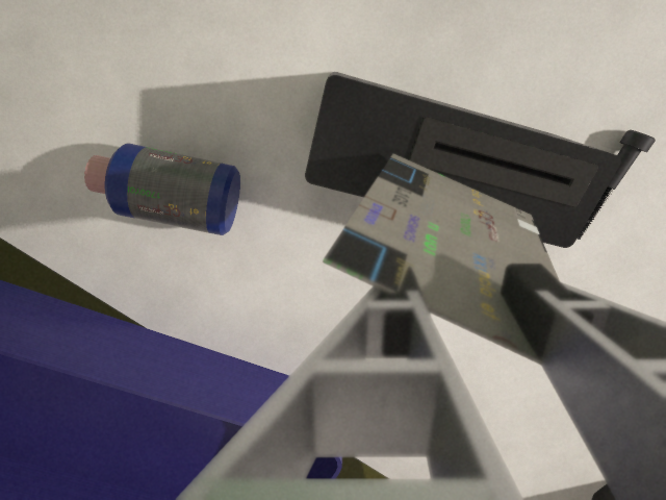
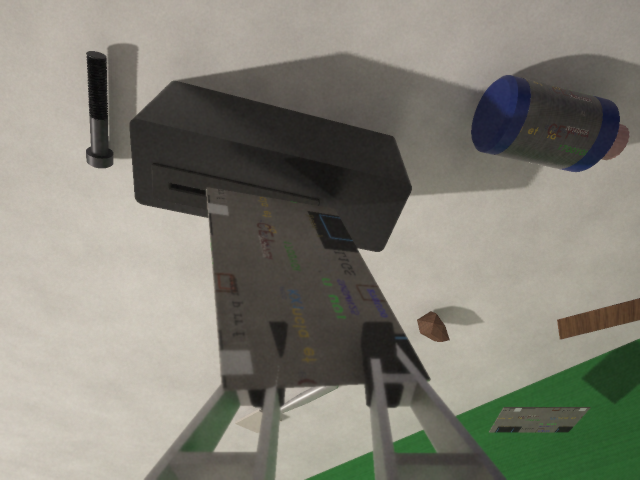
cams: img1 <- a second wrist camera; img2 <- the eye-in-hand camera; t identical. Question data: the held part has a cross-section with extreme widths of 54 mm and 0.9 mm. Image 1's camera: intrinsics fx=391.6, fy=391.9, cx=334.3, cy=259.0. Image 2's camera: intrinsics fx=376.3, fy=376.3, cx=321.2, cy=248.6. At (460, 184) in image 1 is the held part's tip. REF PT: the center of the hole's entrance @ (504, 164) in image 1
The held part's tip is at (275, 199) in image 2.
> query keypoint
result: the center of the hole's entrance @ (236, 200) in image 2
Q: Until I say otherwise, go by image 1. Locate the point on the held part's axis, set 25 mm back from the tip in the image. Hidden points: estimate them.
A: (460, 208)

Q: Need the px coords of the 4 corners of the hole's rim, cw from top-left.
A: (436, 142), (572, 179), (568, 185), (434, 148)

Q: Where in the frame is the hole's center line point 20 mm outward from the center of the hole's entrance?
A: (527, 179)

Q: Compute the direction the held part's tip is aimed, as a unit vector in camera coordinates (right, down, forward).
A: [0.27, -0.45, 0.85]

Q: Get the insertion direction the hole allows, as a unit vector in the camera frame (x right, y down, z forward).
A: [0.00, -0.45, 0.89]

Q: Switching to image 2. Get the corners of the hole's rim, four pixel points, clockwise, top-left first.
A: (170, 183), (299, 211), (298, 215), (170, 188)

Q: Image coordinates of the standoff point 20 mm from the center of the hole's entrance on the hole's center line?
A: (227, 227)

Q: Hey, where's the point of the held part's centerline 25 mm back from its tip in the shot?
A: (287, 234)

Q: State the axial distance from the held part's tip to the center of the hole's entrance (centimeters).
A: 0.80

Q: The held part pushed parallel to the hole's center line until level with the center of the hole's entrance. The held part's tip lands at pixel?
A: (276, 189)

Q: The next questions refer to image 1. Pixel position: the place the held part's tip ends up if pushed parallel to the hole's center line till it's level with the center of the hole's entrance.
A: (454, 178)

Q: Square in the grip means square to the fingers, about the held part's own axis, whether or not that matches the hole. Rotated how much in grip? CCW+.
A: -20°

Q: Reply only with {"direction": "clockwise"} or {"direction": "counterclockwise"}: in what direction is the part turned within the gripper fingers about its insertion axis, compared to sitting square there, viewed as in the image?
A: {"direction": "clockwise"}

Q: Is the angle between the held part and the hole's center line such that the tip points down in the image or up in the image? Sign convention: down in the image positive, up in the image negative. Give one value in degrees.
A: -1

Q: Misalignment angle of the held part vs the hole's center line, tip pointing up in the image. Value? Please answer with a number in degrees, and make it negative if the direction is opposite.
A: 1

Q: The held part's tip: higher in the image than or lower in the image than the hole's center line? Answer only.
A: lower

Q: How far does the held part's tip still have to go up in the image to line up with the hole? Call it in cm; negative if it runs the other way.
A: 0.54

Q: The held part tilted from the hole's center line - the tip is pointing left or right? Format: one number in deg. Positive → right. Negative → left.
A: 16

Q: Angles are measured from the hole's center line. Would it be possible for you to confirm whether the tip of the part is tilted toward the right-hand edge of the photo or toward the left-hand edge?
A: It is tilted toward the right-hand edge.

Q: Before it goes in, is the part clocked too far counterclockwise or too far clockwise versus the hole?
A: clockwise

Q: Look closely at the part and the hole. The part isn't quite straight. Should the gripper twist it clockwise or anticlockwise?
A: anticlockwise

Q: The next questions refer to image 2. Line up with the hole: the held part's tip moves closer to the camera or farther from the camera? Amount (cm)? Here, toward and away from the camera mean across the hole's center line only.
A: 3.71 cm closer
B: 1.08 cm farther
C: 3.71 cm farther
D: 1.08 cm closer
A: B

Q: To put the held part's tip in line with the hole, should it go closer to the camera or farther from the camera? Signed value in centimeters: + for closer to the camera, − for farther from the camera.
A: -1.08

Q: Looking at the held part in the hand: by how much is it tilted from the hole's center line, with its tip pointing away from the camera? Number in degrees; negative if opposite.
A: 6
